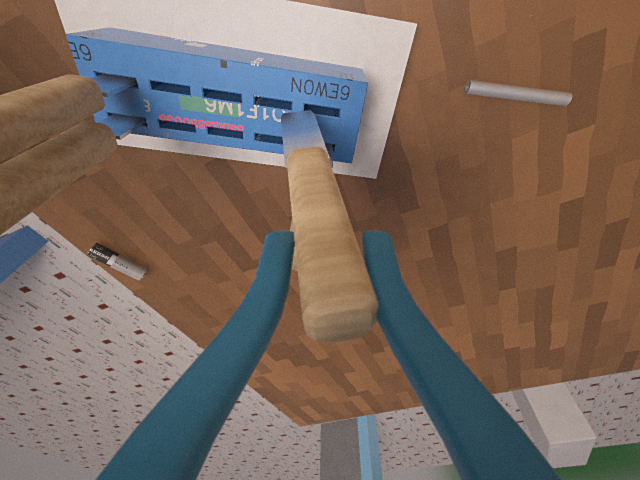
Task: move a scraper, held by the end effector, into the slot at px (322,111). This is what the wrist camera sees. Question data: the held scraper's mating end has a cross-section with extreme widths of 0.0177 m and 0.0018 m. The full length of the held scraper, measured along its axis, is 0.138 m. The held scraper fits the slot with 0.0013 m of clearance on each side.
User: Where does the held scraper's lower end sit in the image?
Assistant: (296, 112)
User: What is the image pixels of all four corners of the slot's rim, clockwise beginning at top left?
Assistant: (304, 104), (340, 109), (339, 117), (303, 112)
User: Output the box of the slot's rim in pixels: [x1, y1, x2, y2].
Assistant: [303, 104, 340, 117]
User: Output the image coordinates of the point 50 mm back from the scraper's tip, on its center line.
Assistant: (304, 150)
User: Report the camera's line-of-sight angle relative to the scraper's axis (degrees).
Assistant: 17°
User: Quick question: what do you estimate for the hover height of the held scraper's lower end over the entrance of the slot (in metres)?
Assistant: 0.003 m
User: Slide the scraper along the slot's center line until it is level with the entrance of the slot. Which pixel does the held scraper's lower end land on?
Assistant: (297, 111)
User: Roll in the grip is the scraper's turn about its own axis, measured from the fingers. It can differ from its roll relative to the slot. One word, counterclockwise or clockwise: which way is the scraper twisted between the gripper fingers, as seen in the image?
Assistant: counterclockwise
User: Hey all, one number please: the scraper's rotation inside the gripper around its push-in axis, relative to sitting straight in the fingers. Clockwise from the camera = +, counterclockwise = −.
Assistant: -4°
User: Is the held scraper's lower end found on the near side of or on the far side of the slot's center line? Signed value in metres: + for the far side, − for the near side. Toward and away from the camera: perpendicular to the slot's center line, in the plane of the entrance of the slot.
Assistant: 0.003
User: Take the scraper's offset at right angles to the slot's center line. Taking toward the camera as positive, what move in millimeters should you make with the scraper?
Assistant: 3 mm
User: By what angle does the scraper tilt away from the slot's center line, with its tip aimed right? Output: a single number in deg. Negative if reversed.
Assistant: -9
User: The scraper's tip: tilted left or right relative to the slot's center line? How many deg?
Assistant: Left, 9°
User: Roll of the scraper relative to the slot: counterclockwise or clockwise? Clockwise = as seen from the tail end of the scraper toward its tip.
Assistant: Counterclockwise
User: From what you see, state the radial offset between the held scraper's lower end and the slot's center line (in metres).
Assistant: 0.014 m
